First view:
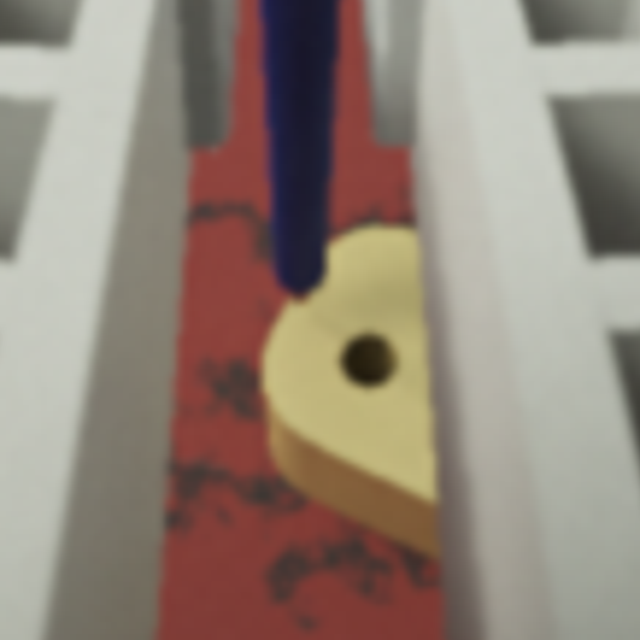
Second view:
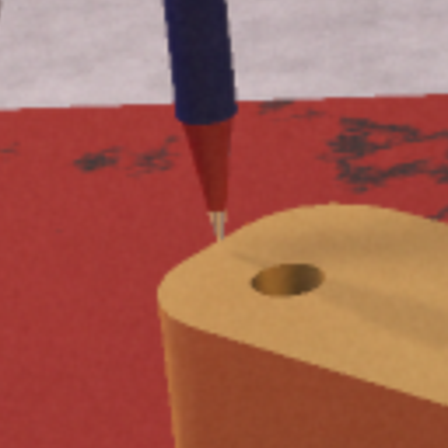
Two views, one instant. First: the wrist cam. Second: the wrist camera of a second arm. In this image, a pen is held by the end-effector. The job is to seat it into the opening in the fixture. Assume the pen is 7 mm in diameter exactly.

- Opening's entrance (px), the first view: (369, 360)
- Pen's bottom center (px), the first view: (300, 306)
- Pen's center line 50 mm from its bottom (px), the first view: (300, 166)
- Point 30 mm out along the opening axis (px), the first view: (380, 296)
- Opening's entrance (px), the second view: (288, 279)
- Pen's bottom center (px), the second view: (220, 240)
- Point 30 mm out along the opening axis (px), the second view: (262, 27)
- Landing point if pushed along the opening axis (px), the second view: (221, 249)
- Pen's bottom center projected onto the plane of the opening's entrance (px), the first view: (300, 309)

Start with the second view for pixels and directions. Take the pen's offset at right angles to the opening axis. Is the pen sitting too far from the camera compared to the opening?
Yes
